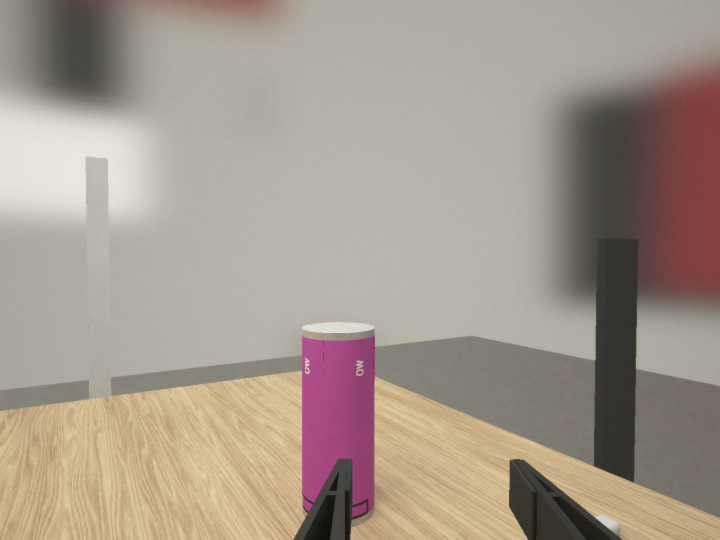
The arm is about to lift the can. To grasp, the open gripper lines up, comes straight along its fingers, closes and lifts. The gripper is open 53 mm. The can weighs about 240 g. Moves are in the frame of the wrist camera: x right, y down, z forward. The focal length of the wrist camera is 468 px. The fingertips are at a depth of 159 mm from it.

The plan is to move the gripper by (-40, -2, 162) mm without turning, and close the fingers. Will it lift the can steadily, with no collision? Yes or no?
No

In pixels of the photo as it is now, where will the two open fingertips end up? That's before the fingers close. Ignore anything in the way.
(297, 372) and (374, 372)

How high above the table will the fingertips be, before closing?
106 mm

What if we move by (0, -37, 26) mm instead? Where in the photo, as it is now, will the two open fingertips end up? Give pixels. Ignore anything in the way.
(353, 358) and (487, 358)

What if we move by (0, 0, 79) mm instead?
(354, 411) and (459, 412)
